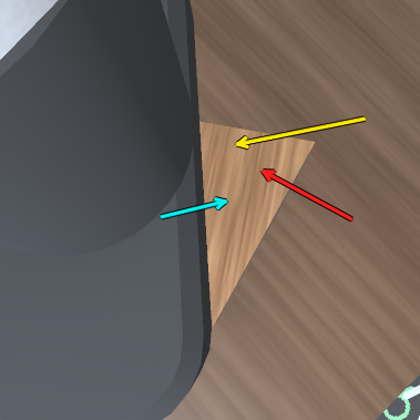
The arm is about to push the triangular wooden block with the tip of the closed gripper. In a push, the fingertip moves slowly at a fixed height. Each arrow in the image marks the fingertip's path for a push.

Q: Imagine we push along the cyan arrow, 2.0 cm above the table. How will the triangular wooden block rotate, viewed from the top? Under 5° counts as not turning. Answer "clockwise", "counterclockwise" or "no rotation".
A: no rotation

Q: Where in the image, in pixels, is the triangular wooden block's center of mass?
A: [239, 199]

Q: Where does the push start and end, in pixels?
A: From [161, 216] to [225, 201]
